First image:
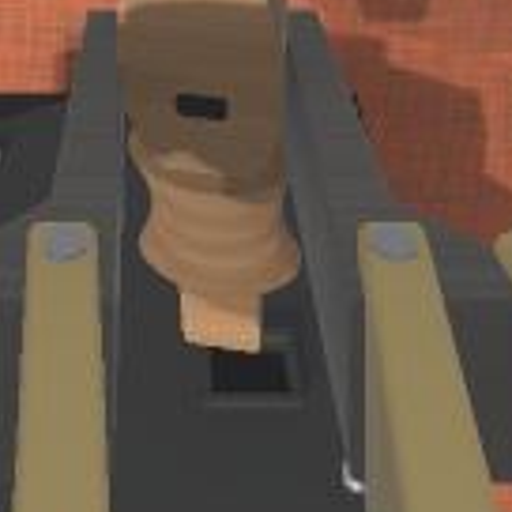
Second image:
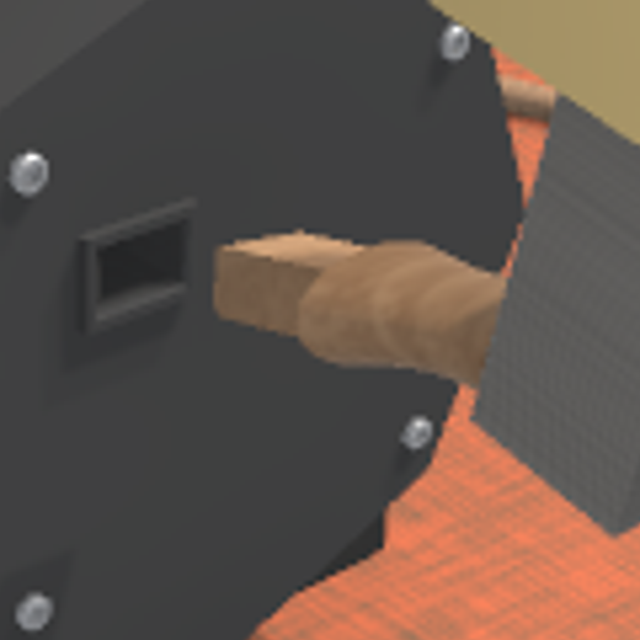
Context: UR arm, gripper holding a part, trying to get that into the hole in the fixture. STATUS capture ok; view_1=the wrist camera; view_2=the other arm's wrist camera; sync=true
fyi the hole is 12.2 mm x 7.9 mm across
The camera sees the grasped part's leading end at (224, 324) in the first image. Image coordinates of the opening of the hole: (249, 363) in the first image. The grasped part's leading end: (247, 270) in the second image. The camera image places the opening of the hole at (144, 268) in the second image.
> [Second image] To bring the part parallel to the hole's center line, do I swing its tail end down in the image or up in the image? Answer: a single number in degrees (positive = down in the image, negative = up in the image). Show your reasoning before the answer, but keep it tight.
Tip at (247, 270)
30 mm back along its center line: (464, 323)
If it were straight, that would be at (448, 383)
The difference has a component of 60.2 px up in the image
At about 10.17 px/mm, that's 60.2 / 10.17 = 5.9 mm
Its tail end leans asin(5.9 / 30) = 11° that way, so its tip points down in the image
=> 11
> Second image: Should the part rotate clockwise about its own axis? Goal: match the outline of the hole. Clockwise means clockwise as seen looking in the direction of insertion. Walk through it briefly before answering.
Across its tip, its midline runs from (246, 299) to (248, 242)
Matched to the hole, that would run from (250, 298) to (244, 243)
So it's rolled about 10° clockwise
=> No
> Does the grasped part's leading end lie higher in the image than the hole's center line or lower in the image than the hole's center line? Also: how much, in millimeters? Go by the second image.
Higher, 5.4 mm
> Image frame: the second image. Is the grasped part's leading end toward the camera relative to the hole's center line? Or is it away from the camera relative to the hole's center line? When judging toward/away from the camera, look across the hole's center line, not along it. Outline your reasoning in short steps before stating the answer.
The second image: tip at (247, 270), hole at (144, 268)
The first image: tip at (224, 324), hole at (249, 363)
Let g be the gap along the axis, d the offset away from the second image's camera, and s the offset downward in the second image
s ≈ -5.4 mm
In the second image it looks 9.7 mm out along the axis: 0.73 g + 0.68 d + 0.01 s = 9.7
In the first image it looks -4.1 mm across the axis (right is positive): -0.85 d + 0.52 s = -4.1
Solving: g = 11.9 mm, d = 1.5 mm
=> Away
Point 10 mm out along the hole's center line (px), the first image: (250, 313)
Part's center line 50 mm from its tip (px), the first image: (209, 112)
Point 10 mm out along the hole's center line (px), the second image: (202, 303)
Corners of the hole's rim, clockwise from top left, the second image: (100, 252), (187, 222), (185, 285), (100, 316)
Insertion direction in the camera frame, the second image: [-0.67, -0.39, 0.63]
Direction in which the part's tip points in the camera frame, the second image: [-0.72, -0.19, 0.67]
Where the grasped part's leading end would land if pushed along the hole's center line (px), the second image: (176, 231)
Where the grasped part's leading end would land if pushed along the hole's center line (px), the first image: (223, 384)
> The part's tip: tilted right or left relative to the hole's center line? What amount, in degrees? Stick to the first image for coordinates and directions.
Right, 3°
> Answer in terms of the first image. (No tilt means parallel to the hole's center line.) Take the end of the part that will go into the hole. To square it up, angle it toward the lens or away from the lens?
Toward the lens
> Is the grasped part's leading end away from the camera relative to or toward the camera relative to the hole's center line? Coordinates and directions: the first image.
Toward
